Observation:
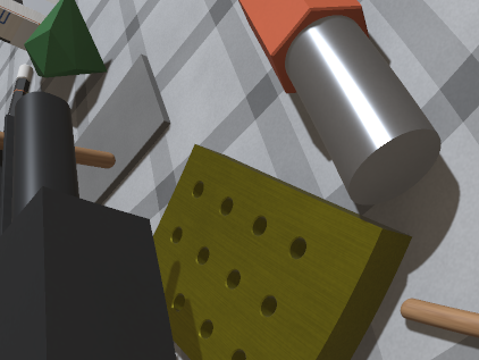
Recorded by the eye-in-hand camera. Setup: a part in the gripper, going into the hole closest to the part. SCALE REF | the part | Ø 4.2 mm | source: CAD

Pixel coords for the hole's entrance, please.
x=197, y=189

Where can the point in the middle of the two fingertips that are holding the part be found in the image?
x=25, y=132

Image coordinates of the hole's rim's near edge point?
x=202, y=191

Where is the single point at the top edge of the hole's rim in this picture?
x=200, y=181

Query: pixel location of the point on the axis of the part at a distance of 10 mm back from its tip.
x=79, y=155

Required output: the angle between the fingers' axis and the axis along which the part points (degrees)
82

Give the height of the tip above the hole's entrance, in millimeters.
27

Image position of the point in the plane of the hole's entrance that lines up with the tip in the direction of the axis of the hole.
x=195, y=188

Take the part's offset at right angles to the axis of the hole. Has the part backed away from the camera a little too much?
Yes

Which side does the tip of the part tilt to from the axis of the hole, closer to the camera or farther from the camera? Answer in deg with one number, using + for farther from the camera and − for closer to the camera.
4

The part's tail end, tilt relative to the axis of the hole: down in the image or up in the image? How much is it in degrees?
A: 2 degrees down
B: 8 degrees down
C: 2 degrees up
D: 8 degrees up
B

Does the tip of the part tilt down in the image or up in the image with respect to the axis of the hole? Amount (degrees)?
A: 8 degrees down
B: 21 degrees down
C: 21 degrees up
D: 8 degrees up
D
